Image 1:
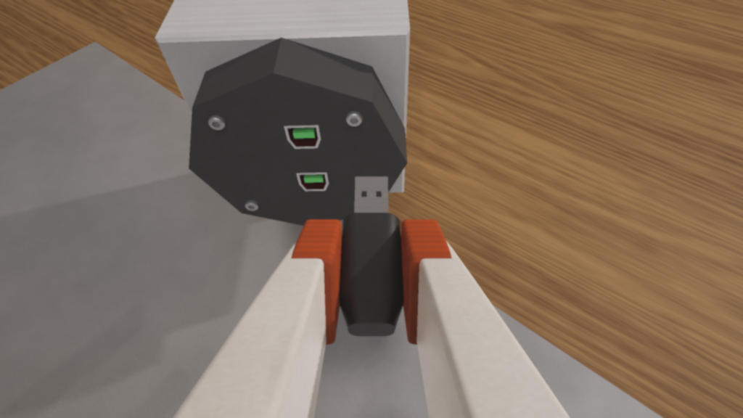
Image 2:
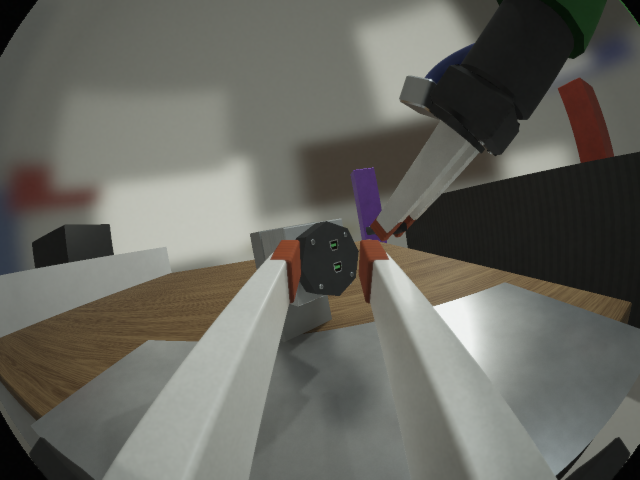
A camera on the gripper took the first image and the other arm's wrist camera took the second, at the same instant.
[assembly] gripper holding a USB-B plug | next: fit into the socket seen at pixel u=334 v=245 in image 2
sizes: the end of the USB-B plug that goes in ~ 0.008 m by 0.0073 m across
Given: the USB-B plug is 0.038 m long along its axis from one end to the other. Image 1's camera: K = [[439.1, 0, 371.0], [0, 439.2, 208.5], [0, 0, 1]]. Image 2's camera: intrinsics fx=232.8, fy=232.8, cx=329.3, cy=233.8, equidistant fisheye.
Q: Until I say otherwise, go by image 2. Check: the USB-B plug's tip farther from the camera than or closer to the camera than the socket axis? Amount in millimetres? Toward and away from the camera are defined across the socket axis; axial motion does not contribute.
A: Farther, 20.1 mm
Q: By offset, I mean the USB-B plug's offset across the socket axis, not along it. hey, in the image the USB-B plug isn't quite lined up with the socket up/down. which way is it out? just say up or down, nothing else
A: up
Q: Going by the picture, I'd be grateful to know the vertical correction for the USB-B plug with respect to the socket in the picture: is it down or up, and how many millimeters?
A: Down, 10.5 mm
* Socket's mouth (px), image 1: (303, 137)
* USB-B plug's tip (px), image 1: (371, 185)
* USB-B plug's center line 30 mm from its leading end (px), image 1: (371, 293)
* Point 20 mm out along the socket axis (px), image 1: (297, 187)
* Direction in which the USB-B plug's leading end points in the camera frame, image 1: [0.00, -0.80, 0.60]
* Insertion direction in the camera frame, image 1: [0.00, -0.80, 0.60]
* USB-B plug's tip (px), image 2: (368, 230)
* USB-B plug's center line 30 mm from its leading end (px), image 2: (395, 227)
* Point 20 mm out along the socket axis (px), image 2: (349, 244)
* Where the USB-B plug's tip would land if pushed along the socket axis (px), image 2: (348, 233)
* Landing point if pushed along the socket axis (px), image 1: (371, 114)
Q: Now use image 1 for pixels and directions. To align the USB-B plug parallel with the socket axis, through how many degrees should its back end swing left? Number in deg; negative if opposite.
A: 0
